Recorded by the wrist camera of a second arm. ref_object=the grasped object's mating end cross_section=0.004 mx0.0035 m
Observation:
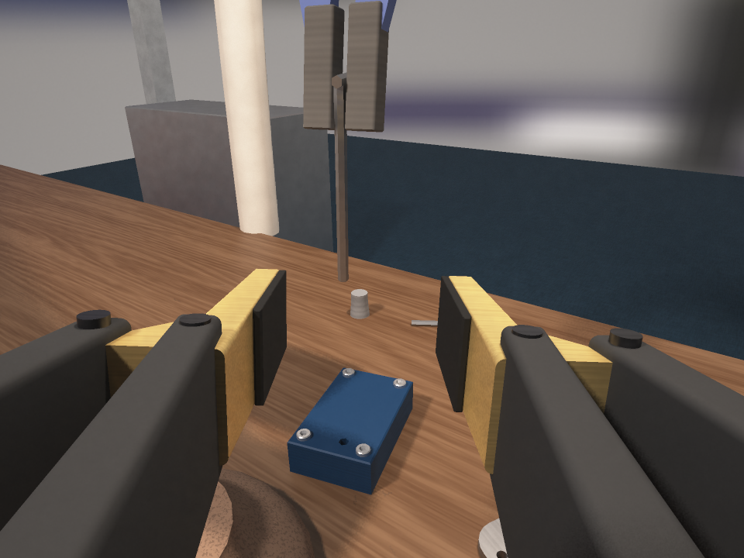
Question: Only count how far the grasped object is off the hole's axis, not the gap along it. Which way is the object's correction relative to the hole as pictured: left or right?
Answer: Left
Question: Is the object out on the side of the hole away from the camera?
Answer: No
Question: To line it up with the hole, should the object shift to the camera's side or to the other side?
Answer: the other side
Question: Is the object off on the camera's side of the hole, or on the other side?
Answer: the camera's side
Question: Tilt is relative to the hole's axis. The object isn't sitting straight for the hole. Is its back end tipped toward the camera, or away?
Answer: Toward
